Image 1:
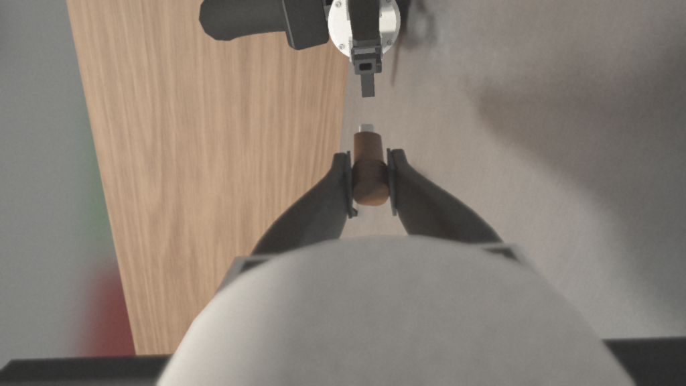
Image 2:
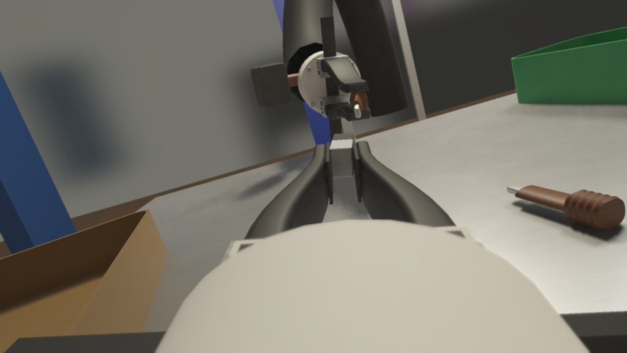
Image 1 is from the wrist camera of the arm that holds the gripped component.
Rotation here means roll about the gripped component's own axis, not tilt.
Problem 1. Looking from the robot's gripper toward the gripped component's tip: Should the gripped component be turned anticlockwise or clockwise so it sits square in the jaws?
anticlockwise
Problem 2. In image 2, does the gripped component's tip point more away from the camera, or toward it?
toward
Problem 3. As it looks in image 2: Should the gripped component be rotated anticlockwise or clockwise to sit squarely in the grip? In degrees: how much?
9° clockwise
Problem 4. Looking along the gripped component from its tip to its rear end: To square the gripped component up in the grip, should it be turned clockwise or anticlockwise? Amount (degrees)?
9° clockwise
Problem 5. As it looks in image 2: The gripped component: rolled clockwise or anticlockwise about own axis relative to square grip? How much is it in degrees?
9° anticlockwise
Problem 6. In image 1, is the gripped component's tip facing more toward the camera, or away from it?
away
